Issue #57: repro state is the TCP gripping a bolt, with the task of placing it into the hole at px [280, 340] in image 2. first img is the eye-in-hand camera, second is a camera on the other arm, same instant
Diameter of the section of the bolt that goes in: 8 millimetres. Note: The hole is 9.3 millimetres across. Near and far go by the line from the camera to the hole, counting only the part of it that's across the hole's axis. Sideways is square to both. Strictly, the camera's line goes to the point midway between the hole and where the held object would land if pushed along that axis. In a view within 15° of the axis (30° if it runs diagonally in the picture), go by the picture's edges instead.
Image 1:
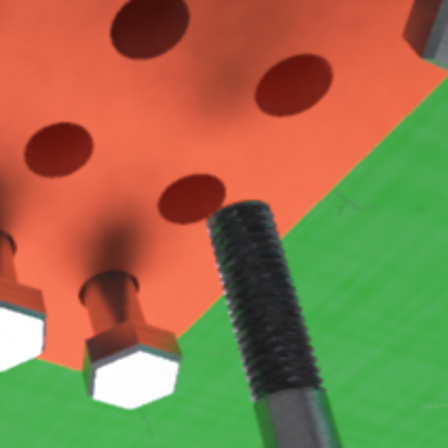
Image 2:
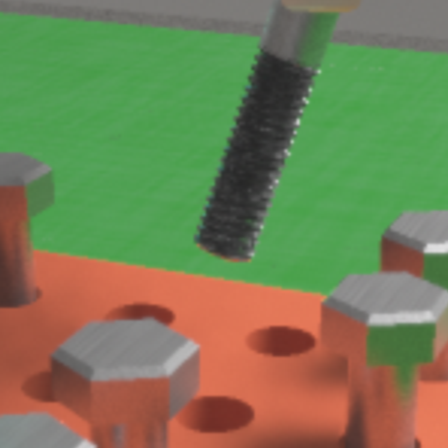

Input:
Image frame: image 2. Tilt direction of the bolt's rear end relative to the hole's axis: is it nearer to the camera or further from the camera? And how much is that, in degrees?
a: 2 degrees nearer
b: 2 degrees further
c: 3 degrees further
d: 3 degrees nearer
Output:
c

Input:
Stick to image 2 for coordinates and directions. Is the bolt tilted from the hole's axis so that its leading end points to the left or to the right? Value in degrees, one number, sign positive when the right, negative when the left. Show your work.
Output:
Leading end at (222,249)
20 mm back along its center line: (275,95)
If it were straight, that would be at (221,87)
The difference has a component of 54.3 px to the right
At about 8.47 px/mm, that's 54.3 / 8.47 = 6.4 mm
Its rear end leans asin(6.4 / 20) = 19° that way, so its leading end points to the left
Answer: -19

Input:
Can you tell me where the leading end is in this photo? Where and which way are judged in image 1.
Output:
(238,214)

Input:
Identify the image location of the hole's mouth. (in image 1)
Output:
(191,199)

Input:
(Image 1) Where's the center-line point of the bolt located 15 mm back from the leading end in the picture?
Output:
(267,322)

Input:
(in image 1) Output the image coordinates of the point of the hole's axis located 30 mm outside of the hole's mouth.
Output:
(260,359)

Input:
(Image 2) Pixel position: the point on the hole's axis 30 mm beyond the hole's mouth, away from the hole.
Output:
(283,107)

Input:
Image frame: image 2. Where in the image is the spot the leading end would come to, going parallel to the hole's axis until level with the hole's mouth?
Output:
(223,339)

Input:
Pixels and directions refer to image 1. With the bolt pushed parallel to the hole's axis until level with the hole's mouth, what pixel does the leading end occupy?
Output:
(210,157)

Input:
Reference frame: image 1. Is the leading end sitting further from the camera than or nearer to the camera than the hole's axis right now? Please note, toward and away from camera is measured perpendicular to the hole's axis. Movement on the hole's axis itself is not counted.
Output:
nearer

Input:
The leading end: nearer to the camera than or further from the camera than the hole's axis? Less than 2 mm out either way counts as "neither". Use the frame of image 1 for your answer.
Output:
nearer
